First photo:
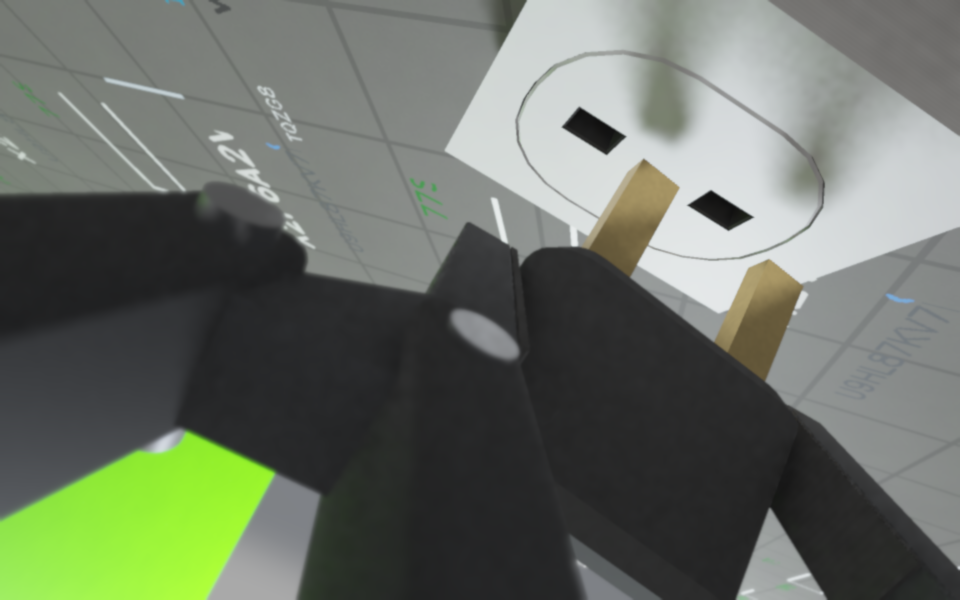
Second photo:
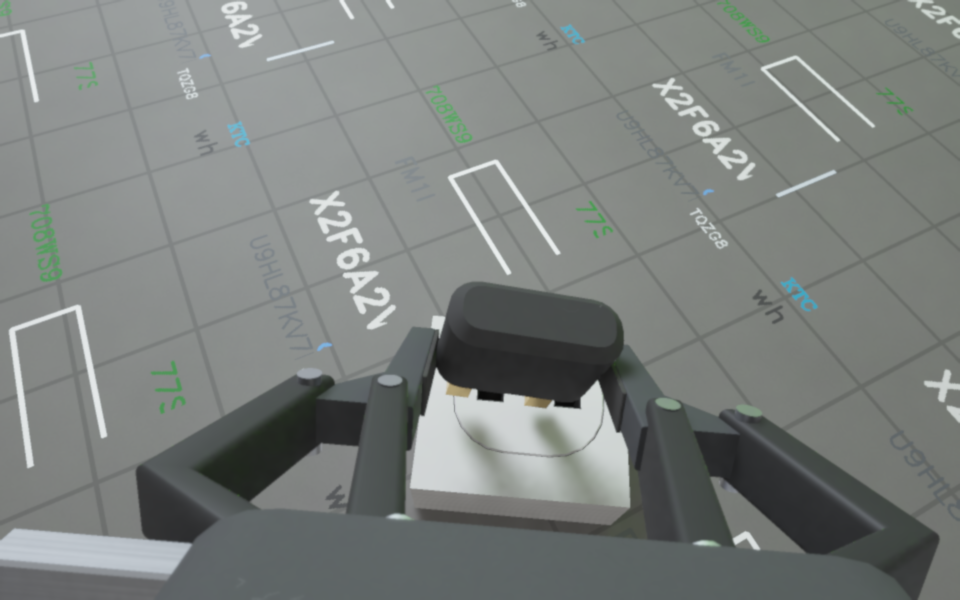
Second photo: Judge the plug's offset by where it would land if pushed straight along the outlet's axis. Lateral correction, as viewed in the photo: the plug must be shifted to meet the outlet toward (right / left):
Right
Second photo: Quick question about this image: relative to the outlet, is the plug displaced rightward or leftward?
It's displaced leftward.
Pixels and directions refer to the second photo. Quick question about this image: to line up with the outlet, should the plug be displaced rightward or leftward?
It should be displaced rightward.
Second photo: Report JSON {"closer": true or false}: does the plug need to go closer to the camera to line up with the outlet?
{"closer": false}
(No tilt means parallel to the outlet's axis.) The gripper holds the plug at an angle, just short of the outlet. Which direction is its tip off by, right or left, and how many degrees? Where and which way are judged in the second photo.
Left, 8 degrees
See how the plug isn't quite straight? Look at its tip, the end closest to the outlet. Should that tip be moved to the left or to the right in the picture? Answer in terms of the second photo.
Right
